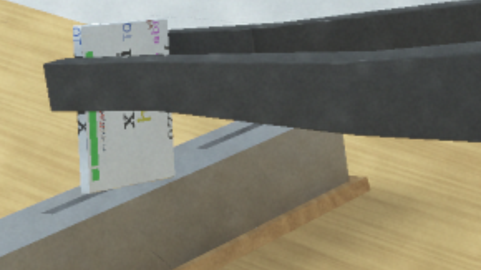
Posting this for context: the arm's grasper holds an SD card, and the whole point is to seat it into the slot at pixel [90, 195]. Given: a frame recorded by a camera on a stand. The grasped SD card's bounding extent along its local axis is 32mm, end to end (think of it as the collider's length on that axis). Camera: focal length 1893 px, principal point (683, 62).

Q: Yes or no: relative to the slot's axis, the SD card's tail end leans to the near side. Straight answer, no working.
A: no
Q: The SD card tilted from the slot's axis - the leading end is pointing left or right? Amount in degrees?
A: 6° left
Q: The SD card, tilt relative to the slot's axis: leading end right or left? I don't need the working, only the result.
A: left
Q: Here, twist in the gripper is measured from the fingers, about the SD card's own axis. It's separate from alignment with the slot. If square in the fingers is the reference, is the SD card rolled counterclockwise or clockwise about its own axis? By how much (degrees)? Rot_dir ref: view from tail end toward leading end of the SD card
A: 0°
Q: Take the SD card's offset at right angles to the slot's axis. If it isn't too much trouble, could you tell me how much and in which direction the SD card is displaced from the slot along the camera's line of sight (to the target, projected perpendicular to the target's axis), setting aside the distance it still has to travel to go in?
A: 17 mm toward the camera
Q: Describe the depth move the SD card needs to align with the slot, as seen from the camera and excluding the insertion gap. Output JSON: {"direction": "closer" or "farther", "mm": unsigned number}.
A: {"direction": "farther", "mm": 17}
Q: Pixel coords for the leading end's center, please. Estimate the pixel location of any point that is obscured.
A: (129, 185)
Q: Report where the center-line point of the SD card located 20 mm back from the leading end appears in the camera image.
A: (124, 83)
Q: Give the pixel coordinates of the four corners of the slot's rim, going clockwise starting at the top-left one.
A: (40, 213), (126, 177), (139, 177), (53, 214)
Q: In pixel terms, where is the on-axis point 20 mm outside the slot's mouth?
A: (75, 100)
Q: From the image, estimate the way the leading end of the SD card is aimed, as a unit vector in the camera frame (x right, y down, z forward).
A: [0.03, 1.00, 0.08]
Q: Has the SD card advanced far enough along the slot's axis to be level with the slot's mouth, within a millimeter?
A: no
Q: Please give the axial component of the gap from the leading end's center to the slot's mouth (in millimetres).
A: 5
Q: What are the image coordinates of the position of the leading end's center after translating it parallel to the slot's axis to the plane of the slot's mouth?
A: (133, 209)
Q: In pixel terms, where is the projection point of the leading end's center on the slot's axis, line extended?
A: (87, 172)
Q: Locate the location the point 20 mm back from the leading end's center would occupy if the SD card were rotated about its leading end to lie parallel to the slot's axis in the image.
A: (113, 86)
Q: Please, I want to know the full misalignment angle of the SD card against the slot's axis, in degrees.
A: 9
